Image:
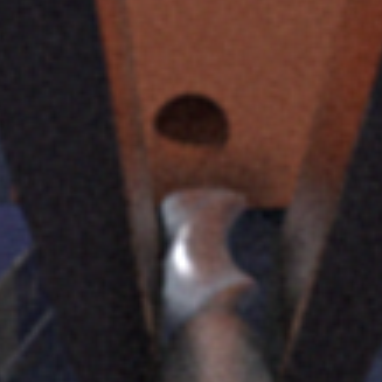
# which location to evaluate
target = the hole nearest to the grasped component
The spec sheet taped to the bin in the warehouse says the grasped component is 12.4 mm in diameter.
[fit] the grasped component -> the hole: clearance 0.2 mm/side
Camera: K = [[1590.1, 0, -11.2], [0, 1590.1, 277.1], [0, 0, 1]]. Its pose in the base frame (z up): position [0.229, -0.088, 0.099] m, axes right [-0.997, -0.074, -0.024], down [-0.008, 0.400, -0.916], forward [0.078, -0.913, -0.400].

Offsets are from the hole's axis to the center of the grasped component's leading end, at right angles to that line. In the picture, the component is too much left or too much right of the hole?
Too much right
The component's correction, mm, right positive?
-2 mm
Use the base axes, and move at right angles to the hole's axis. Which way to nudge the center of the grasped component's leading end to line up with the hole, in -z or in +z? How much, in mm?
2 mm +z
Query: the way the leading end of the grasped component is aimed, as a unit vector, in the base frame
[-0.03, -1.00, -0.01]
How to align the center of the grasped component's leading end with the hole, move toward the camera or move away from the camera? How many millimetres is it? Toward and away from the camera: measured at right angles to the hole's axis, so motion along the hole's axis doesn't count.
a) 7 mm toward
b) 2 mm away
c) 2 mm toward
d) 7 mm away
c
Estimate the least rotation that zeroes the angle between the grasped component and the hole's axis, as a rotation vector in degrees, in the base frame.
[-1, 0, 0]
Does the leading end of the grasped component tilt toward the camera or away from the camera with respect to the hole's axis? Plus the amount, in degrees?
1° away
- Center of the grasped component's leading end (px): (205, 205)
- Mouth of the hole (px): (190, 130)
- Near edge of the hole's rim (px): (189, 92)
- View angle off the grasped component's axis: 21°
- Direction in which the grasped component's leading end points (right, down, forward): [0.10, -0.39, 0.91]
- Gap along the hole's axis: 28 mm
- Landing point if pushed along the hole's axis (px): (202, 143)
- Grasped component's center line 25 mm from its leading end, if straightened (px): (207, 273)
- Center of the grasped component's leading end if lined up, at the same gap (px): (192, 191)
